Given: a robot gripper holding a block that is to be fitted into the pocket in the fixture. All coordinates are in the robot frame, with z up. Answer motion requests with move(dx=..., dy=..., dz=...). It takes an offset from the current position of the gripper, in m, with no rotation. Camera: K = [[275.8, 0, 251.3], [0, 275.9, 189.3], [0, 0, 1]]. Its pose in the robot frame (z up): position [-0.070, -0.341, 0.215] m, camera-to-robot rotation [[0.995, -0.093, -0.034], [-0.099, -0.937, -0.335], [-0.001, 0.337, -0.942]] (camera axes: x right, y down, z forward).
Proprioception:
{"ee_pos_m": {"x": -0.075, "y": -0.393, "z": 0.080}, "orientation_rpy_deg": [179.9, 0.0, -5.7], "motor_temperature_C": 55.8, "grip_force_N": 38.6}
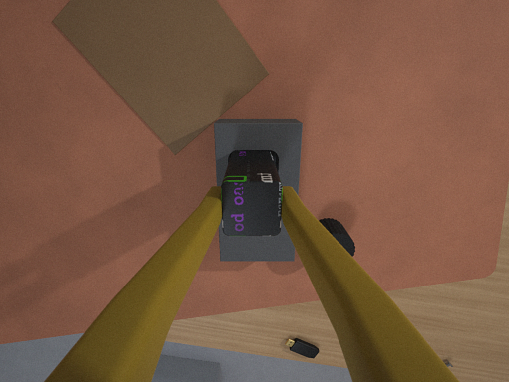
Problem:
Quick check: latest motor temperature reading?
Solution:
55.8 C

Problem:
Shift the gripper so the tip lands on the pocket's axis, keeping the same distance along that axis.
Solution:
move(dx=0.001, dy=-0.003, dz=0.000)
